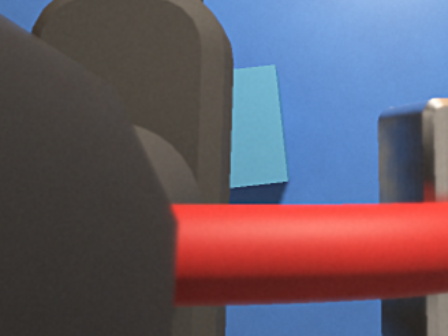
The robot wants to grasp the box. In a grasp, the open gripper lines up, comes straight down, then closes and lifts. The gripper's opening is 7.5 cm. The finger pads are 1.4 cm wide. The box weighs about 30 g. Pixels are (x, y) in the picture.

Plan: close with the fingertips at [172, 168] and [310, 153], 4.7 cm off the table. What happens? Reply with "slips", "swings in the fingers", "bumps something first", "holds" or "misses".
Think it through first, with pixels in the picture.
Way in: clear.
Between the pads: nothing. They close 0.5 cm short of it.
Answer: misses
